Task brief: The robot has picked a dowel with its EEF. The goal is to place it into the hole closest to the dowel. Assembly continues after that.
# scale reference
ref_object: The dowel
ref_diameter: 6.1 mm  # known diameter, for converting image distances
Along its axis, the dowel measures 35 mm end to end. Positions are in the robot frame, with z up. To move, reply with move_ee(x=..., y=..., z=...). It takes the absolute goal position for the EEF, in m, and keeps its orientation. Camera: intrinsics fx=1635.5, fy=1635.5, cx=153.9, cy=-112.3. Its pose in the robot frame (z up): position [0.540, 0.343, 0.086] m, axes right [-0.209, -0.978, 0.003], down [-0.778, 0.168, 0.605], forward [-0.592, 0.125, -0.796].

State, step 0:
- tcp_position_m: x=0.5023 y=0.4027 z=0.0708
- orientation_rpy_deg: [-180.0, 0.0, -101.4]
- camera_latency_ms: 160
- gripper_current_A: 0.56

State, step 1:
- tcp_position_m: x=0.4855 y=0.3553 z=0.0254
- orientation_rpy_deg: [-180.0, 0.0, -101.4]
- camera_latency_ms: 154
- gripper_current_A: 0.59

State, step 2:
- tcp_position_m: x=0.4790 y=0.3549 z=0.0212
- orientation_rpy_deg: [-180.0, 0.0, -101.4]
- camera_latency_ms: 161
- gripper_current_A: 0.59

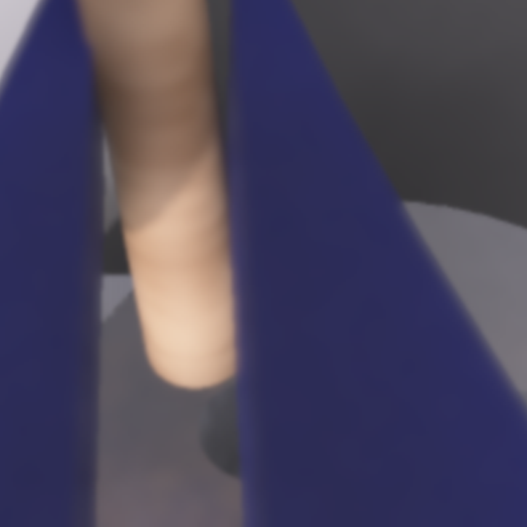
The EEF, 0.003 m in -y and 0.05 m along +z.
move_ee(x=0.4790, y=0.3519, z=0.0712)
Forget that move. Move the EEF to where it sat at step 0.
move_ee(x=0.5023, y=0.4027, z=0.0708)
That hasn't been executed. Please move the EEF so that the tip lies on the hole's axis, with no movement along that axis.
move_ee(x=0.4783, y=0.3514, z=0.0210)
